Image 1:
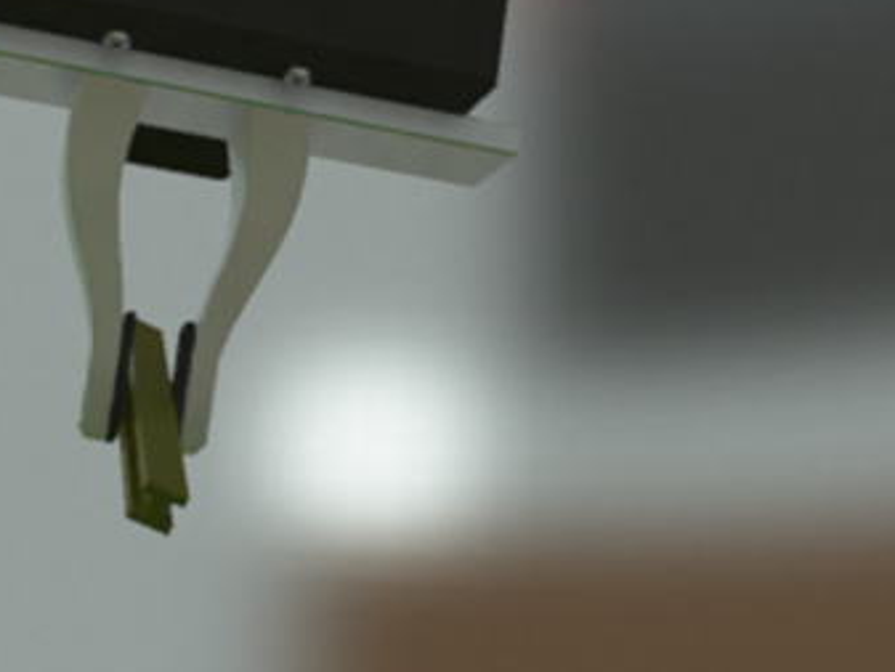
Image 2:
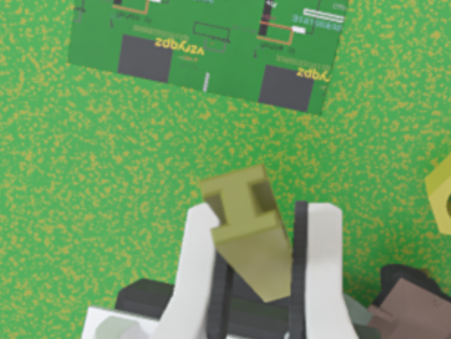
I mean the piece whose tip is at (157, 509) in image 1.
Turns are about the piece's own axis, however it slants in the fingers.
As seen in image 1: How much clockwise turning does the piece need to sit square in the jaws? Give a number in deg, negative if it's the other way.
-15.8

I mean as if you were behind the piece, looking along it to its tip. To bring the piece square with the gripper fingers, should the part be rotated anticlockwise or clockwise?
Clockwise
